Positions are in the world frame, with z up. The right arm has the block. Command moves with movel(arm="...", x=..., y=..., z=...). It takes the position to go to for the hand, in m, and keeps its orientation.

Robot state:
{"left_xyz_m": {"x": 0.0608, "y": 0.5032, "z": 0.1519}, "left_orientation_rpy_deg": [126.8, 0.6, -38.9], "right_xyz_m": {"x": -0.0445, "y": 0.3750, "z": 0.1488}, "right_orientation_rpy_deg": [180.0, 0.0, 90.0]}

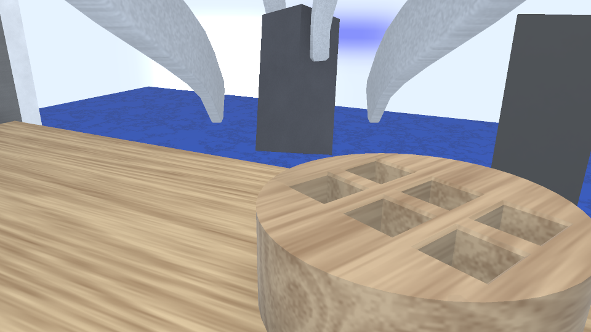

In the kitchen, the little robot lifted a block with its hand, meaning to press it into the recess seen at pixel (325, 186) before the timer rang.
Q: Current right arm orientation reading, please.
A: [180.0, 0.0, 90.0]
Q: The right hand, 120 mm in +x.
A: movel(arm="right", x=0.0755, y=0.3750, z=0.1488)
